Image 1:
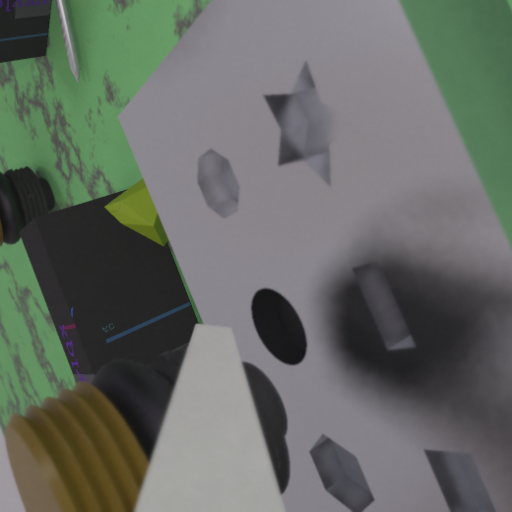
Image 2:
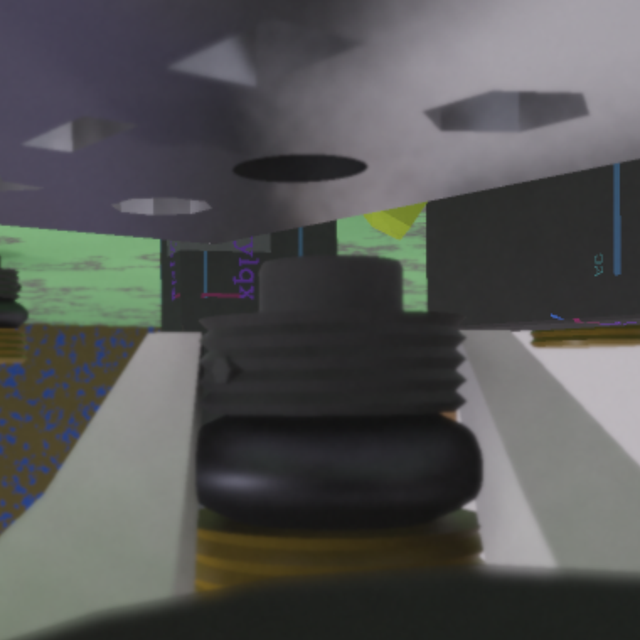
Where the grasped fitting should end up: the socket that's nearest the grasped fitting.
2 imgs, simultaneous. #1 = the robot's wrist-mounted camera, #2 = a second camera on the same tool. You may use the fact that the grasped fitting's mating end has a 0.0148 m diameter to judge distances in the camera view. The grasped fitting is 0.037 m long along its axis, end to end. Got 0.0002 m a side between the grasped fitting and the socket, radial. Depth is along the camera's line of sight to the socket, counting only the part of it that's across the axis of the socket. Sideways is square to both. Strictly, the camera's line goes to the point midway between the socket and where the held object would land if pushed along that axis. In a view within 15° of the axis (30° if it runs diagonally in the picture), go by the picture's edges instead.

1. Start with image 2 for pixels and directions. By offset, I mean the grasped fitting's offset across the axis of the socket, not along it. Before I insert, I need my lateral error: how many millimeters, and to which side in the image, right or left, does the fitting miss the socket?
3 mm, right
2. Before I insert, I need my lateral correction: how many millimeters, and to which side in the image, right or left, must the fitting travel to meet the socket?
3 mm, left
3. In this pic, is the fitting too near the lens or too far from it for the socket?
Too near
